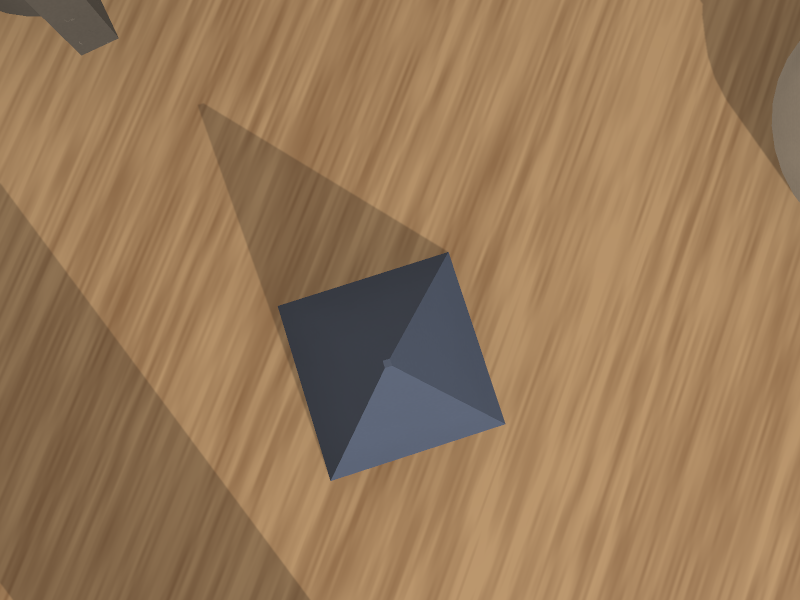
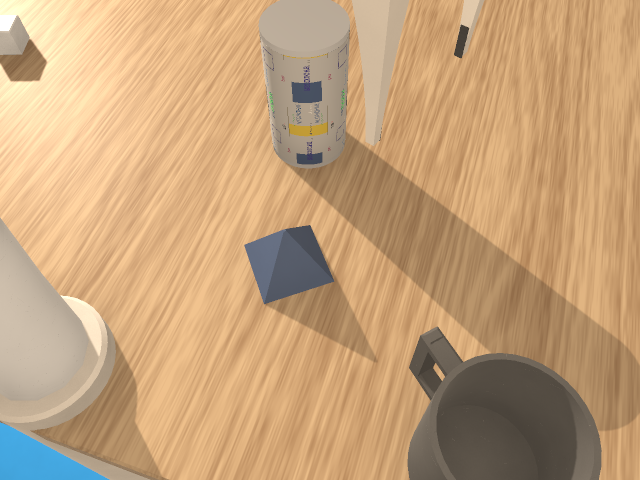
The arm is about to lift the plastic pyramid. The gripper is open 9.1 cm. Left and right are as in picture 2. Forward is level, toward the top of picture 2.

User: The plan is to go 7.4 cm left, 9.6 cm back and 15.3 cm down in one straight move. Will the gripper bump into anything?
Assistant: Yes.
